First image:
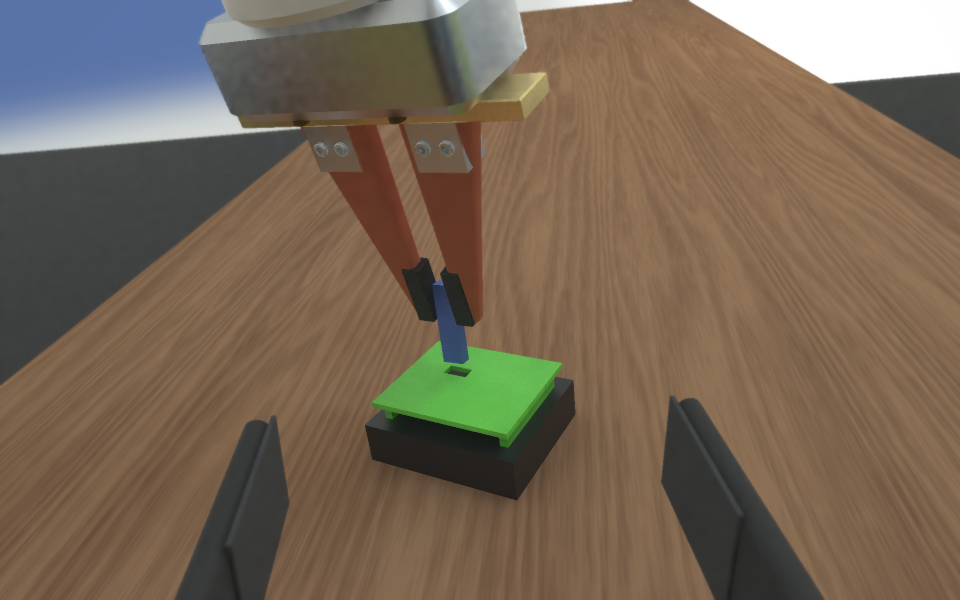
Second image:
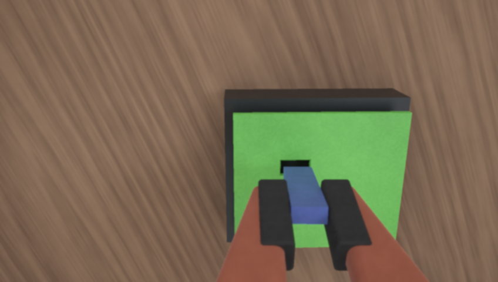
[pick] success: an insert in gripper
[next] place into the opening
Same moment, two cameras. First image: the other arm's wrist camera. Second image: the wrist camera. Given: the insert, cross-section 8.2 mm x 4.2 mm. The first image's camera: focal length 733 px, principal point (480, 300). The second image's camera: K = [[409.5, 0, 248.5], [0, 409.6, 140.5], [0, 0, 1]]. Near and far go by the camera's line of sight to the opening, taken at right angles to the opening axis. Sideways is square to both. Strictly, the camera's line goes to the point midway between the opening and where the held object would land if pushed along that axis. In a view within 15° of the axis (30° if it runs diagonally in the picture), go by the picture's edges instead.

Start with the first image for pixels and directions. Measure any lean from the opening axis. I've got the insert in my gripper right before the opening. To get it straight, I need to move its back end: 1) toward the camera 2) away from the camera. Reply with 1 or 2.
1
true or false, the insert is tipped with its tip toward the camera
true
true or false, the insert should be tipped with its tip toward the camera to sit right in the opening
false
